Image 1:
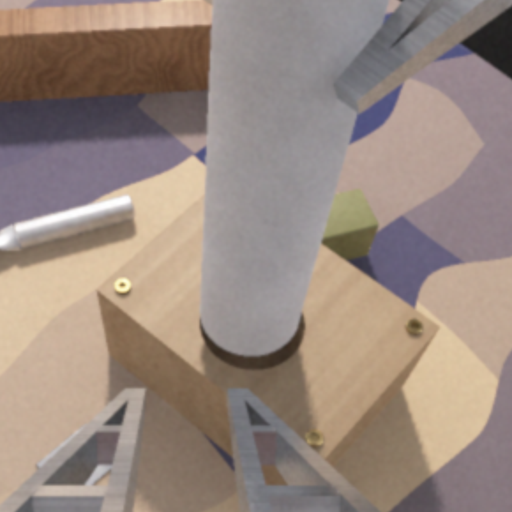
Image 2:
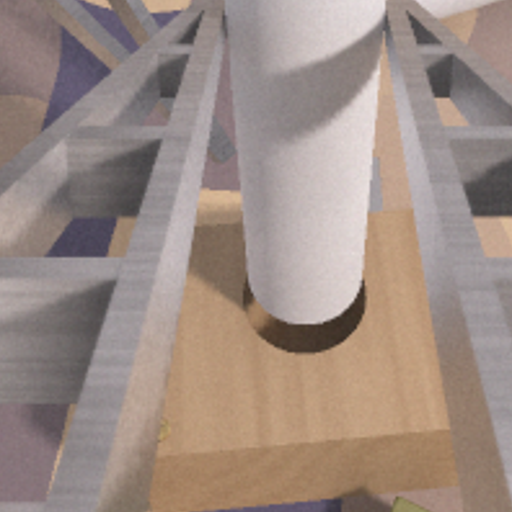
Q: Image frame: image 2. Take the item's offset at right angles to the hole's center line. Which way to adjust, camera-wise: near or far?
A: Near.

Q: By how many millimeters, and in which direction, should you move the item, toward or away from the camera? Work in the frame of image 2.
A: 2 mm toward the camera

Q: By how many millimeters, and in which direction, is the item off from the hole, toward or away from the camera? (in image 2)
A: 2 mm away from the camera
